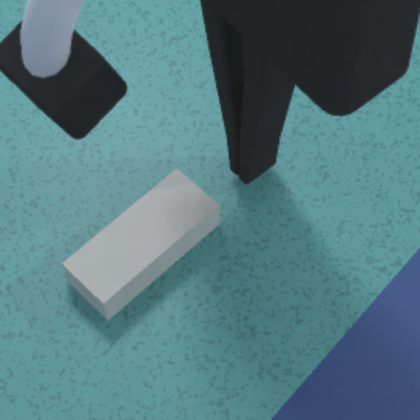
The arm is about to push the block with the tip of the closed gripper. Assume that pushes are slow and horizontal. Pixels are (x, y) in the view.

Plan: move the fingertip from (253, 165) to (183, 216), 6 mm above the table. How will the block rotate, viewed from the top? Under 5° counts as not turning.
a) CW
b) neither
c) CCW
b
